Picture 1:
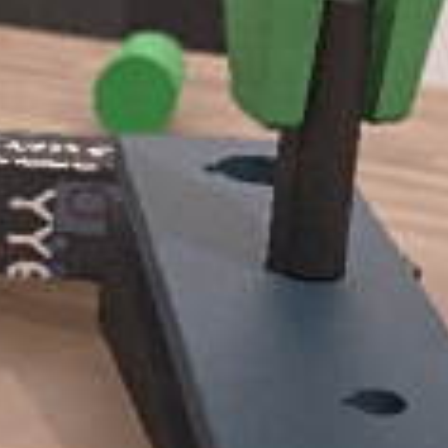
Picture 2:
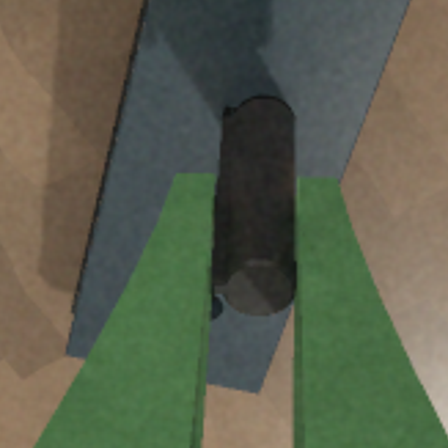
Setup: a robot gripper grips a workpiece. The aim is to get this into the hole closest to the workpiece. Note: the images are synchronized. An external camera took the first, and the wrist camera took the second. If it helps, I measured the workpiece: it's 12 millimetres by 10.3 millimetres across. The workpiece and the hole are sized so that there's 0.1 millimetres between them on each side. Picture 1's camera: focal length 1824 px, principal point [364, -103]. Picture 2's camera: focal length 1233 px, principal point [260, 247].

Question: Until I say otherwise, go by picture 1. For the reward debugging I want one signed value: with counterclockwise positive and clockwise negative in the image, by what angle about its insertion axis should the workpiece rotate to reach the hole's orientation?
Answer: -14°
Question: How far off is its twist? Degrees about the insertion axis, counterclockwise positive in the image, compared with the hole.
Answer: +14
